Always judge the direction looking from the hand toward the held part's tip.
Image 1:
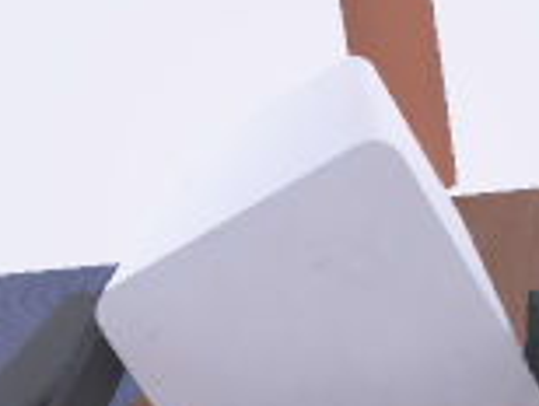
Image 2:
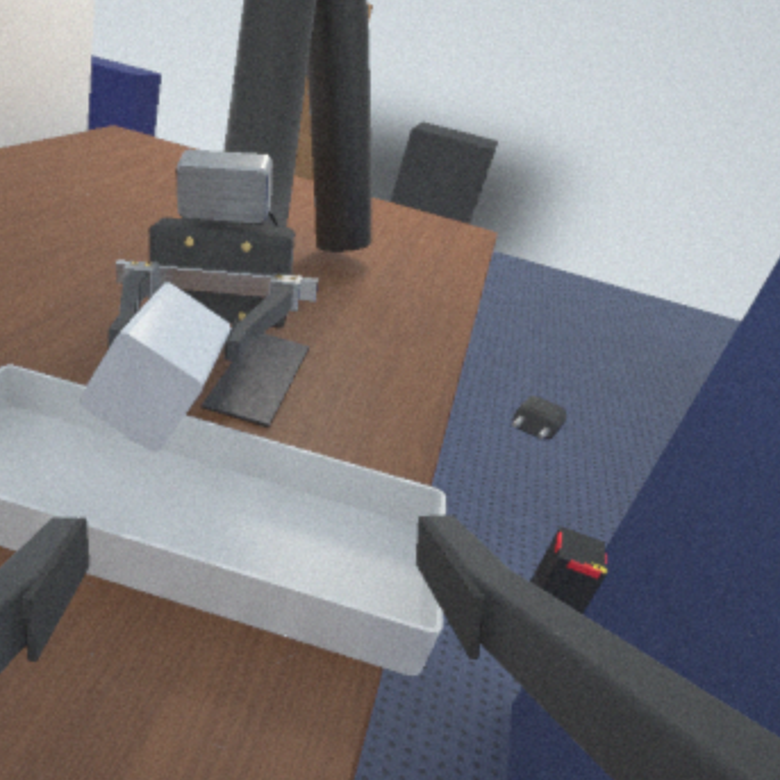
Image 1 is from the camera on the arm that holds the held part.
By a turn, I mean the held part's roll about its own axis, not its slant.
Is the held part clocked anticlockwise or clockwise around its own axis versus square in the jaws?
anticlockwise

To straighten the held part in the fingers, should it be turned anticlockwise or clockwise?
clockwise
